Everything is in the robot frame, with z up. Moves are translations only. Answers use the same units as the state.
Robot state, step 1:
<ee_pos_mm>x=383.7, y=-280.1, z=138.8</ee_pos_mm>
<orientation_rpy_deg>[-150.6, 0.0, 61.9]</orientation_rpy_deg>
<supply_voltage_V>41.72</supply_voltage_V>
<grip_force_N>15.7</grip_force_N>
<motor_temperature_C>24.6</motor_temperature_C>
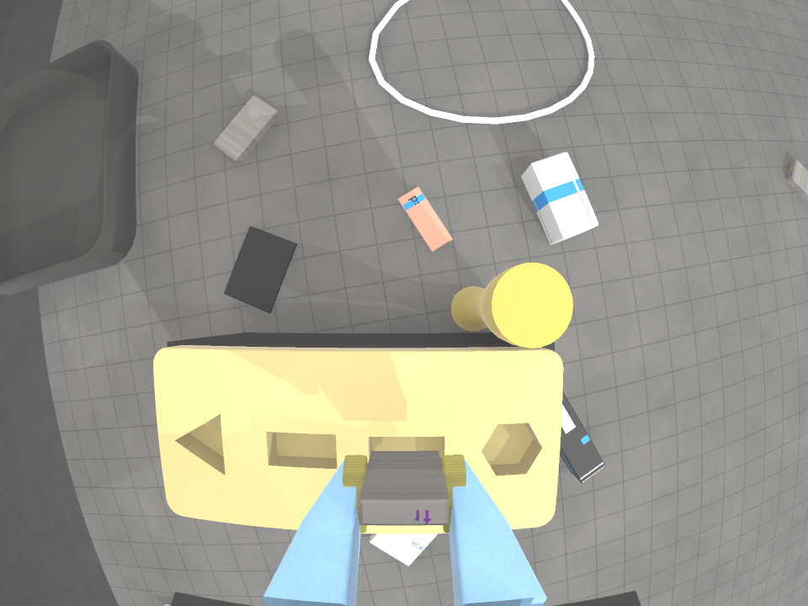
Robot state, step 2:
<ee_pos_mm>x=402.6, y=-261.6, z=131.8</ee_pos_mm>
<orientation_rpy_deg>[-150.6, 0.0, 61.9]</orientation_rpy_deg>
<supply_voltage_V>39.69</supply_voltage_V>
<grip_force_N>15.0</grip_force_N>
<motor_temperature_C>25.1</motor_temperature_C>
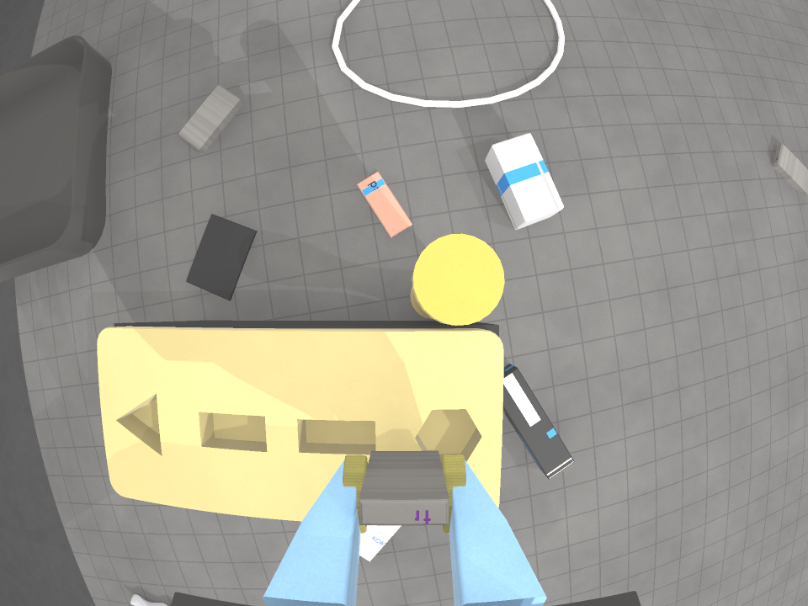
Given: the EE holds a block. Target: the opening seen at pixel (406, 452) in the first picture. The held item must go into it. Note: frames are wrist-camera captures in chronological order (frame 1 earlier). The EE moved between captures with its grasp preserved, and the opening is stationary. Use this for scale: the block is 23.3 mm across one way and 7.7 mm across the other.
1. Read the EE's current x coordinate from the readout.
402.6

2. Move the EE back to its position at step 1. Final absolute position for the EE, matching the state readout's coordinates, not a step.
x=383.7, y=-280.1, z=138.8
